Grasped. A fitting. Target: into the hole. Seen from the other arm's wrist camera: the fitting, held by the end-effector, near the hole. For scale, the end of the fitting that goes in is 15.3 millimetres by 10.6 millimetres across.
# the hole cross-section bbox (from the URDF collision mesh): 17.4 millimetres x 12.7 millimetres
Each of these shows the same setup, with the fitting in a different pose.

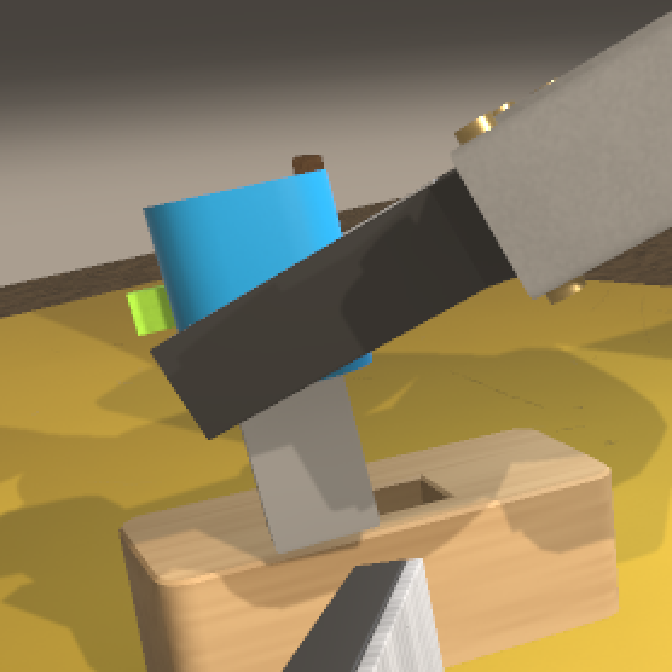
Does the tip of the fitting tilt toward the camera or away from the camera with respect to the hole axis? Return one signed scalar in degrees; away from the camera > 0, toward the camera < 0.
-6

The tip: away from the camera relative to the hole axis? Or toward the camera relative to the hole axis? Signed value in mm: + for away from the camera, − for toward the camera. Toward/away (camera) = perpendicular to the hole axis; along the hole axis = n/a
-17.6

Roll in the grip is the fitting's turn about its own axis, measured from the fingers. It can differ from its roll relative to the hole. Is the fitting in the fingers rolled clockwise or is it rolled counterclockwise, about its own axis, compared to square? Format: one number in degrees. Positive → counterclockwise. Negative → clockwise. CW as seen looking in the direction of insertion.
25

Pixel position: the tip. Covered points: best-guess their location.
(325, 532)

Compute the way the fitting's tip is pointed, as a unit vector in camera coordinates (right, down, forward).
[0.20, 0.94, 0.27]

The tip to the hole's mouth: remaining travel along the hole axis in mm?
2.2 mm

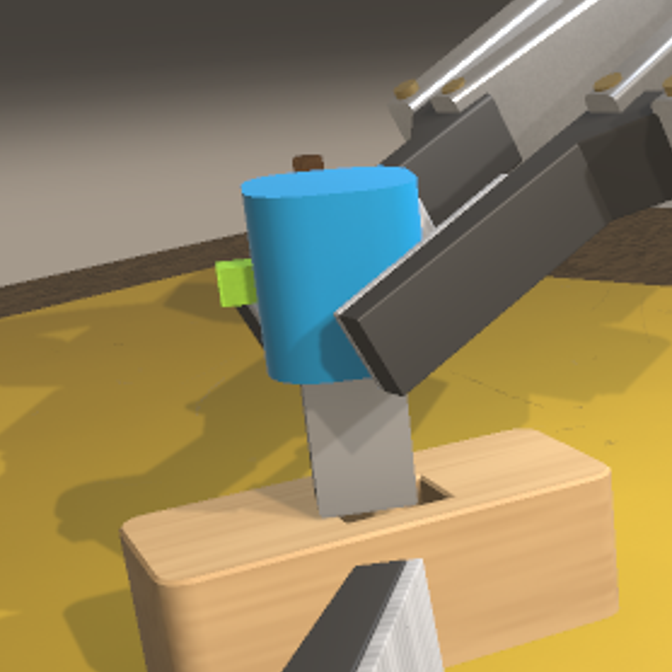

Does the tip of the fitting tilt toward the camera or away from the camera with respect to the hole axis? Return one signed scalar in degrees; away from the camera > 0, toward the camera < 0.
2

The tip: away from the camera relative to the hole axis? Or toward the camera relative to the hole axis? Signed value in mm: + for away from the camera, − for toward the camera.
-1.0

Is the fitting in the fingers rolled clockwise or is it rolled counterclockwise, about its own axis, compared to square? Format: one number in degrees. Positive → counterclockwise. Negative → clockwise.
-25

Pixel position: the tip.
(365, 500)

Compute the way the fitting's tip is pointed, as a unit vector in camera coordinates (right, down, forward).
[0.06, 0.93, 0.38]

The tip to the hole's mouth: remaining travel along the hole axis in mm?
0.4 mm

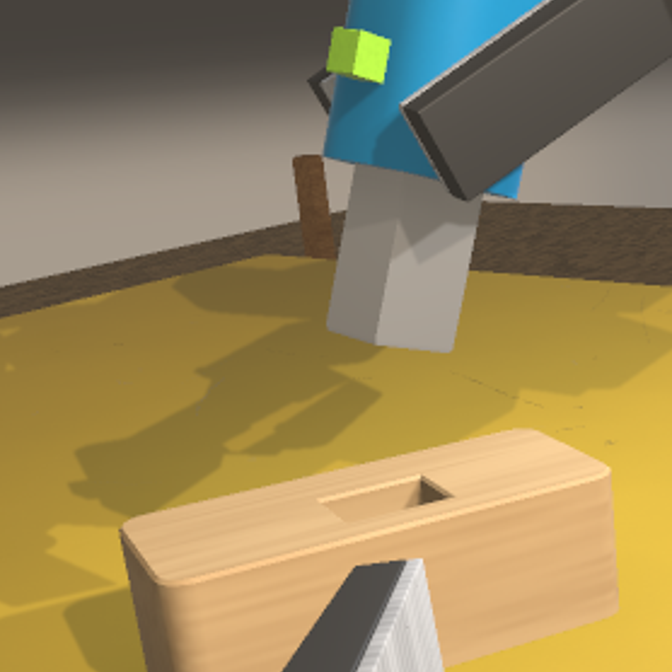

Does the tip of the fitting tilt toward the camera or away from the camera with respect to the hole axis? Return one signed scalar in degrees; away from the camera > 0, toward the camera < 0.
-8

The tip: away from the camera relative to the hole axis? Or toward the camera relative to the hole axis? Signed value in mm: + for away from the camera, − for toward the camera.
-13.2

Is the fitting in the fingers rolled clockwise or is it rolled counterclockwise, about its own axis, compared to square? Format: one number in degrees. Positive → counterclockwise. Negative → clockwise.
18

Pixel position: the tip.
(389, 342)

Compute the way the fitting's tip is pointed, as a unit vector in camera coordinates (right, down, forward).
[-0.21, 0.96, 0.18]

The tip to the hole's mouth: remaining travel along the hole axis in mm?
28.3 mm

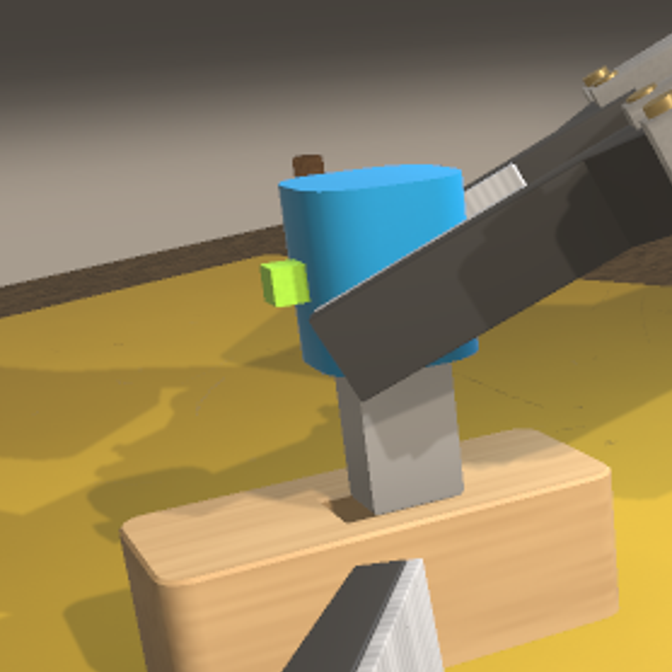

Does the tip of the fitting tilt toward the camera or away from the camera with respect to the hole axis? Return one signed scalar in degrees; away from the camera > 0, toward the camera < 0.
0

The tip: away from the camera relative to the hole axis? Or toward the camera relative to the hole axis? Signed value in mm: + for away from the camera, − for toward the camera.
-0.8

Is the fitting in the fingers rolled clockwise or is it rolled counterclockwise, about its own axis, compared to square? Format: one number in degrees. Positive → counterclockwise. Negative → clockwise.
24

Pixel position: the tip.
(407, 496)

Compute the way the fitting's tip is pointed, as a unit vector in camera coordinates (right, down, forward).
[0.07, 0.93, 0.35]

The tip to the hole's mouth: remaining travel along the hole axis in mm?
0.2 mm

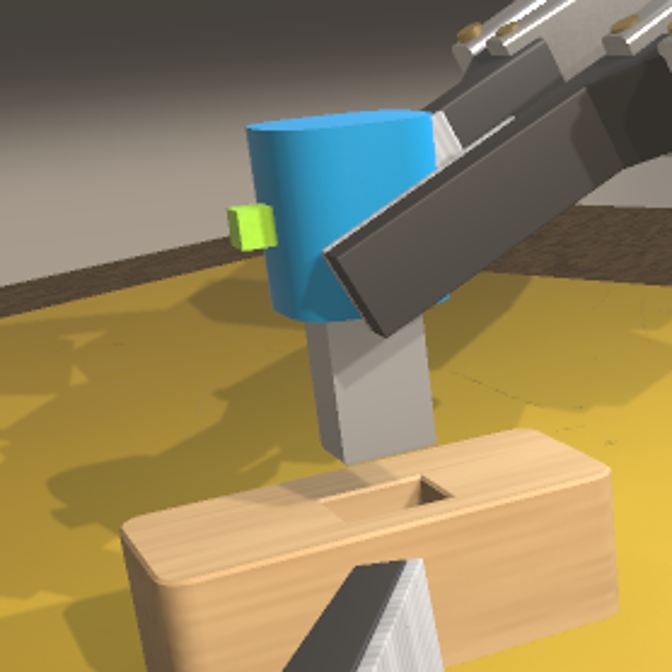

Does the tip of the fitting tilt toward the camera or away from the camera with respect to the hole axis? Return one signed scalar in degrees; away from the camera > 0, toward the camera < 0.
0

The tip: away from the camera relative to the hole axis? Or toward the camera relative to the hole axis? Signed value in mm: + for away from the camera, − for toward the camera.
0.0

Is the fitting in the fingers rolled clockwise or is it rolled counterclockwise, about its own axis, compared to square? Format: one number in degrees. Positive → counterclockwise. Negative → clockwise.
0

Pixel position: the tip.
(379, 447)

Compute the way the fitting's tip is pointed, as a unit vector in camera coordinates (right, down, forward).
[0.07, 0.93, 0.35]

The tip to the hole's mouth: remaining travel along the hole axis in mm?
8.6 mm

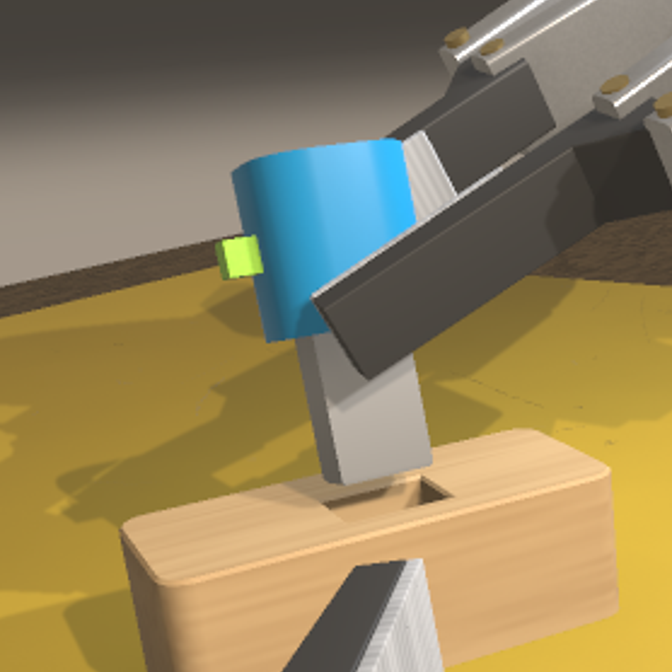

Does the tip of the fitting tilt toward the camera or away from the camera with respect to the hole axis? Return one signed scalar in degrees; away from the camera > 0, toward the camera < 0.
-12

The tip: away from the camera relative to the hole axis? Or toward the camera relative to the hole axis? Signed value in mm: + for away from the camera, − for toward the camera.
1.6

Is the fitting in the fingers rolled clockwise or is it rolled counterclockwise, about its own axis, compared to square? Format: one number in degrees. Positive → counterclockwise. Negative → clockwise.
0

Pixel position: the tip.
(378, 474)

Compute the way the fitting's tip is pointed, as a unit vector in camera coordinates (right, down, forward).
[0.17, 0.97, 0.15]

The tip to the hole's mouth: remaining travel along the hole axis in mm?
3.6 mm

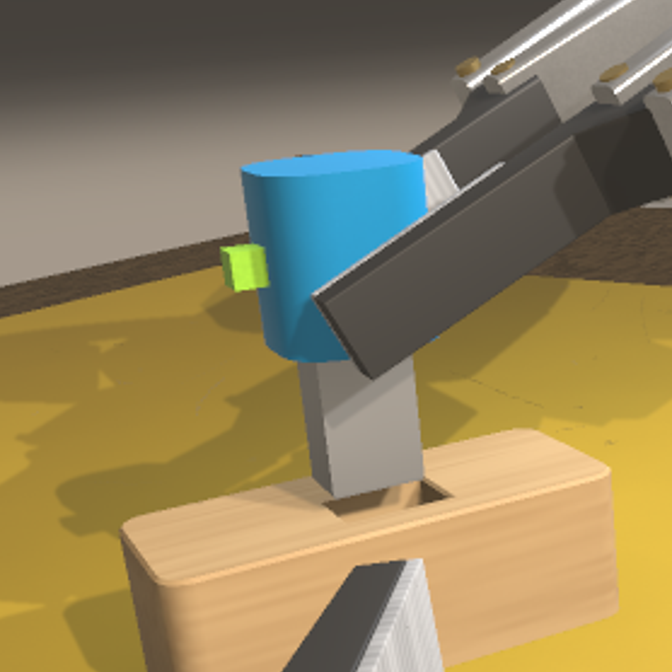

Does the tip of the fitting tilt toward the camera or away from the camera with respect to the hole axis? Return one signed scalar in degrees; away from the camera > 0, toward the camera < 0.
1

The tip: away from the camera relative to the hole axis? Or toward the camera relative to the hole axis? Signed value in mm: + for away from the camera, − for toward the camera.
2.6

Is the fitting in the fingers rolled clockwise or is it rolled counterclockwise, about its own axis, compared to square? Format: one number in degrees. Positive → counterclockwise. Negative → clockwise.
0

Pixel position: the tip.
(368, 480)

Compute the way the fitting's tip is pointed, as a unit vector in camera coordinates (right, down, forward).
[0.06, 0.93, 0.36]

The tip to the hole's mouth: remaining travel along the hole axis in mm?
2.5 mm

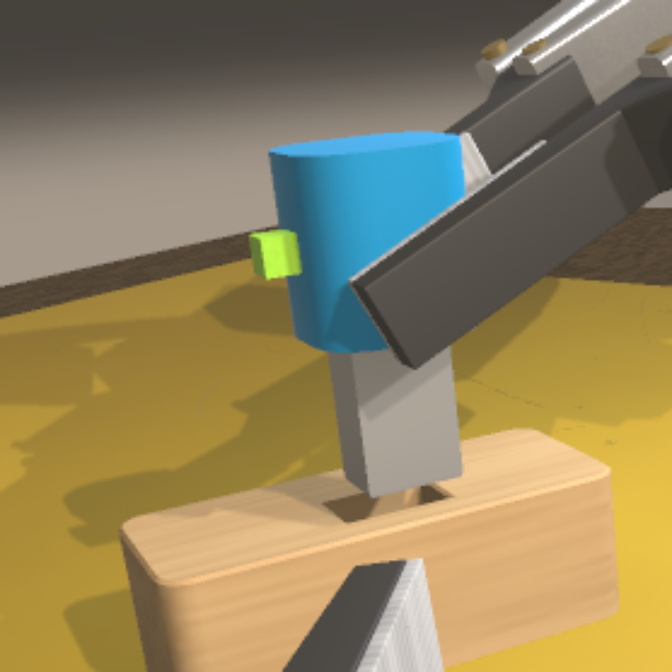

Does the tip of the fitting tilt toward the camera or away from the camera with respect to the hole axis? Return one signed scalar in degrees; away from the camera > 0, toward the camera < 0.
0

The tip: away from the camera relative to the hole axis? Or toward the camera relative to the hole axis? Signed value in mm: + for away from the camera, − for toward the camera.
-8.1

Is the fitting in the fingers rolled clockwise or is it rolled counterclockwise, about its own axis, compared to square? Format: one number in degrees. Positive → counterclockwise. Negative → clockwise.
0

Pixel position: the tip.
(404, 478)

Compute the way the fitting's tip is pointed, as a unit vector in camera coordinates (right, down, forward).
[0.07, 0.93, 0.35]

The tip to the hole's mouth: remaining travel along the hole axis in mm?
5.7 mm
